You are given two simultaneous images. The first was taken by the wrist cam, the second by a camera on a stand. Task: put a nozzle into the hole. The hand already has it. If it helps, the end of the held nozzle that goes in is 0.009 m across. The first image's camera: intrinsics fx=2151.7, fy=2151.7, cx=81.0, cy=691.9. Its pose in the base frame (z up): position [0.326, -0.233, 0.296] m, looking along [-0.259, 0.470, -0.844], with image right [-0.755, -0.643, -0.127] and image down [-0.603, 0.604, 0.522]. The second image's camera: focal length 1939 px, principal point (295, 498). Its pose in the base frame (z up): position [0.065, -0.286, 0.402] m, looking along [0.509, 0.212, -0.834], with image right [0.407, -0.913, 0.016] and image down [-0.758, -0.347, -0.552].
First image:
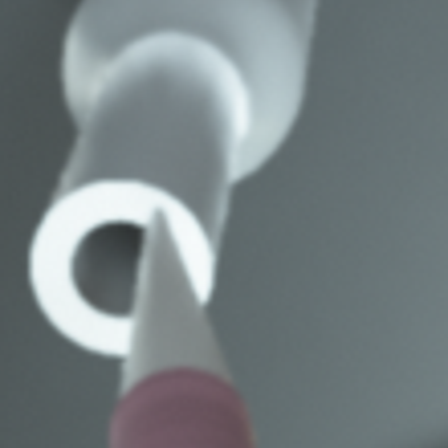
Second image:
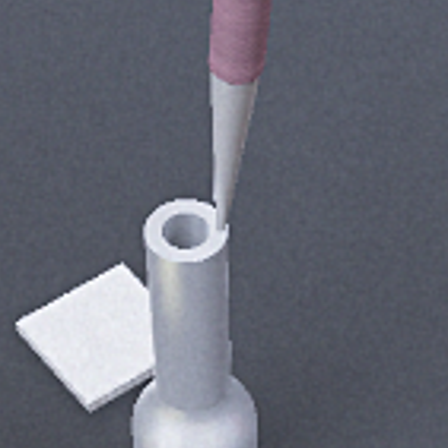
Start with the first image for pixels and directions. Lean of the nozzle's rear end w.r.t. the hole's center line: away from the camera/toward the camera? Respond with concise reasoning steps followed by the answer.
Tip at (158, 215)
30 mm back along its center line: (170, 330)
If it were straight, that would be at (120, 343)
The difference has a component of 25.6 px toward the camera
At about 11.95 px/mm, that's 25.6 / 11.95 = 2.1 mm
Its rear end leans asin(2.1 / 30) = 4° that way, so its tip points away from the camera
Final answer: toward

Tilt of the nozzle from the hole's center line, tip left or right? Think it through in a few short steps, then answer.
Tip at (158, 215)
30 mm back along its center line: (170, 330)
If it were straight, that would be at (120, 343)
The difference has a component of 43.1 px right
At about 12.81 px/mm, that's 43.1 / 12.81 = 3.4 mm
Its rear end leans asin(3.4 / 30) = 7° that way, so its tip points left
Final answer: left

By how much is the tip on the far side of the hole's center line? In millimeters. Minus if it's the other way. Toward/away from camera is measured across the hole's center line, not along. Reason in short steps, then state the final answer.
The first image: tip at (158, 215), hole at (121, 269)
The second image: tip at (220, 228), hole at (185, 230)
Let g be the gap along the axis, d the offset away from the first image's camera, and s the offset to the right in the first image
s ≈ 1.8 mm
In the first image it looks -5.6 mm out along the axis: 0.37 g + 0.93 d - 0.01 s = -5.6
In the second image it looks 0.2 mm out along the axis: 0.66 g + 0.04 d - 0.75 s = 0.2
Solving: g = 2.8 mm, d = -7.1 mm
Final answer: -7.1

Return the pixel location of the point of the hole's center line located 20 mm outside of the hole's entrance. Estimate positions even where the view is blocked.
(94, 353)

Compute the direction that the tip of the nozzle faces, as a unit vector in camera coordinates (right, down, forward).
[0.00, -0.49, 0.87]

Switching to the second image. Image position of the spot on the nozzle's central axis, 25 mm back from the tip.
(228, 151)

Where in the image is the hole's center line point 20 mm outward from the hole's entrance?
(182, 161)

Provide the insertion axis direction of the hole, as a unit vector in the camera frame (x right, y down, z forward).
[-0.02, 0.55, 0.83]

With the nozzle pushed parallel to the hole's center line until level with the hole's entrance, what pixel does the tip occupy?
(220, 237)

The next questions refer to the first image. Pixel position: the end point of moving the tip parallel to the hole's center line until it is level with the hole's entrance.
(161, 205)

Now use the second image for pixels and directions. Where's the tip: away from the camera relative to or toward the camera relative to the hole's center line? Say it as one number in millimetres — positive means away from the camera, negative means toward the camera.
-2.0

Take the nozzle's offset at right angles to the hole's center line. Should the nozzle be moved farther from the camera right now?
Yes
